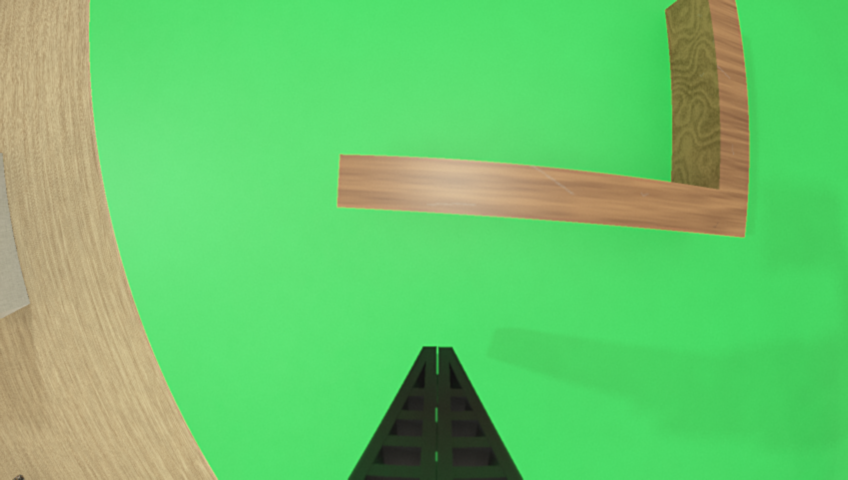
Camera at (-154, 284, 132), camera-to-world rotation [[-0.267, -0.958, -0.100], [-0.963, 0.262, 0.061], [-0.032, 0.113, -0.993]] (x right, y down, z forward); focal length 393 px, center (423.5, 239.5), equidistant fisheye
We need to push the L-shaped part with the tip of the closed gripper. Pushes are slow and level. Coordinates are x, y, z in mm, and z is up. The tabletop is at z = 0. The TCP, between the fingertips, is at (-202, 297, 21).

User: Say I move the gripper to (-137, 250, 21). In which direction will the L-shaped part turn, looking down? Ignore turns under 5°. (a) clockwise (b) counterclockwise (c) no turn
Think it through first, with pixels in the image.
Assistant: The push goes from (437, 361) to (534, 111).
In the image, it goes mostly up.
The center of mass is at (624, 151). Projected to the push's height, it's at (632, 149).
The push's line passes left of the center of mass.
Pushing up, left of the center of mass, turns it clockwise.
Answer: a

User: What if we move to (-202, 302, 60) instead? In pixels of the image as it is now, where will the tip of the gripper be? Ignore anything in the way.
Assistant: (413, 438)

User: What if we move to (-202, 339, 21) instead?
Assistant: (309, 387)

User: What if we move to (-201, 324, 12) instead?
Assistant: (358, 365)

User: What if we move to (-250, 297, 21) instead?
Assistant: (472, 477)

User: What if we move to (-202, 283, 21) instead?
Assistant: (481, 350)

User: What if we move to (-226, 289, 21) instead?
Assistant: (479, 419)

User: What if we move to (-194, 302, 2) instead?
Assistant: (415, 324)
